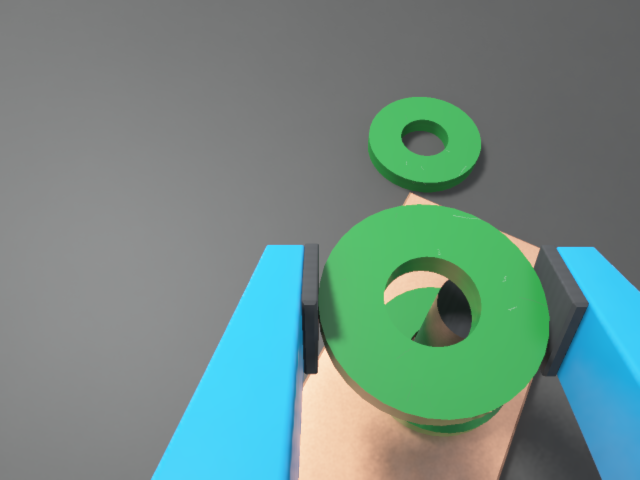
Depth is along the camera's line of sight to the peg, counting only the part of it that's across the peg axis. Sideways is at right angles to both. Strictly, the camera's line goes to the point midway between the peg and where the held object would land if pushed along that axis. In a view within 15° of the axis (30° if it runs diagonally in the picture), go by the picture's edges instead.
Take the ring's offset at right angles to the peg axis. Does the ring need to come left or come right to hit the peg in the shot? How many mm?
Right, 6.7 mm
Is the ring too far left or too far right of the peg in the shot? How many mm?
Left, 6.7 mm
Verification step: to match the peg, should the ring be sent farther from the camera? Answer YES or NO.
YES
